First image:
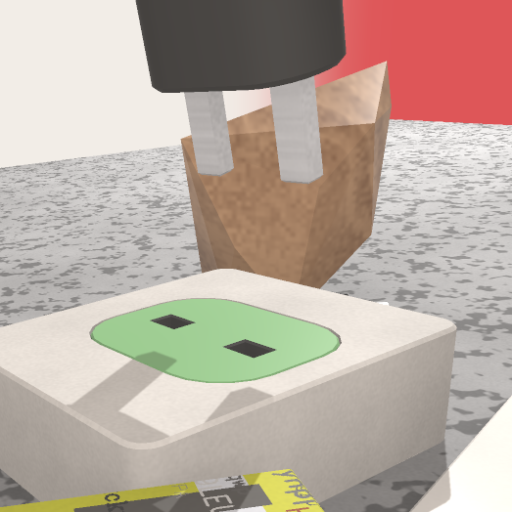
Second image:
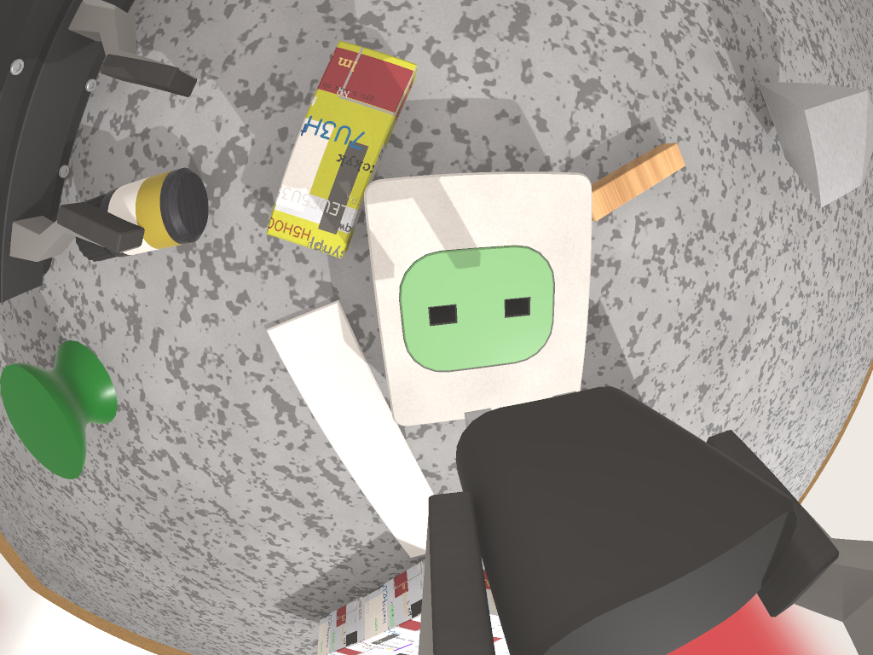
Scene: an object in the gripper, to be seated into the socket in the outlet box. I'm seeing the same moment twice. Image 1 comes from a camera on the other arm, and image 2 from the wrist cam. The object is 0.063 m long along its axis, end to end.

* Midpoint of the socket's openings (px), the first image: (208, 334)
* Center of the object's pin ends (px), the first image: (256, 176)
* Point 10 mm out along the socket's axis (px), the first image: (207, 283)
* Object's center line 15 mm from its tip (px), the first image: (245, 96)
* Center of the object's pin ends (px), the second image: (522, 408)
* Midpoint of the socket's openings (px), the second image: (481, 311)
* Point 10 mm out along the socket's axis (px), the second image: (489, 323)
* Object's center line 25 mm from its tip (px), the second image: (563, 459)
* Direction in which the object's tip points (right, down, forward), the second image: [-0.09, -0.17, 0.98]
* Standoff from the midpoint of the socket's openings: 0.0273 m
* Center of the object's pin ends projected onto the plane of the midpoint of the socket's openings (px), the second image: (493, 359)
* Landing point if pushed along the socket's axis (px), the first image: (255, 311)
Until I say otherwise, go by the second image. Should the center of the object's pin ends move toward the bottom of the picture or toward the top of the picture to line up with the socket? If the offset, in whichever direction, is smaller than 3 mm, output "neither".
Up
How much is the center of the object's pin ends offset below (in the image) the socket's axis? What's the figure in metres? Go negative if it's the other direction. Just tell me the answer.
+0.0157
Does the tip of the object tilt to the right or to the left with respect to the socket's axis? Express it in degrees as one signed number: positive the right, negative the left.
+1
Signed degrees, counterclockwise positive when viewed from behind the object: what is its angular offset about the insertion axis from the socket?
+2
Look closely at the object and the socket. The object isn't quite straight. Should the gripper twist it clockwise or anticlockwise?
clockwise
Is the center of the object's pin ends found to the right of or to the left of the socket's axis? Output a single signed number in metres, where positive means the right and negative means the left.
+0.0047
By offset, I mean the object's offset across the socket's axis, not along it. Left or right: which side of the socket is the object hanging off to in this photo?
right
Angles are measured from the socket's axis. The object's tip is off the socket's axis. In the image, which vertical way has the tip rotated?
Down
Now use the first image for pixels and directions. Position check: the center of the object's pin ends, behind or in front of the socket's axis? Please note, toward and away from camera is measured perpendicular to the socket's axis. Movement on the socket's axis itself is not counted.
Behind
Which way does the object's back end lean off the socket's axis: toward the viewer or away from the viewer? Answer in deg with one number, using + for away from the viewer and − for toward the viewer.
-8
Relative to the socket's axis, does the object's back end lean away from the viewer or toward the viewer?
Toward
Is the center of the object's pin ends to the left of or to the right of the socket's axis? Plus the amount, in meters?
Right, 0.0093 m
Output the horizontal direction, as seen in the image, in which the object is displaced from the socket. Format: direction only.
right
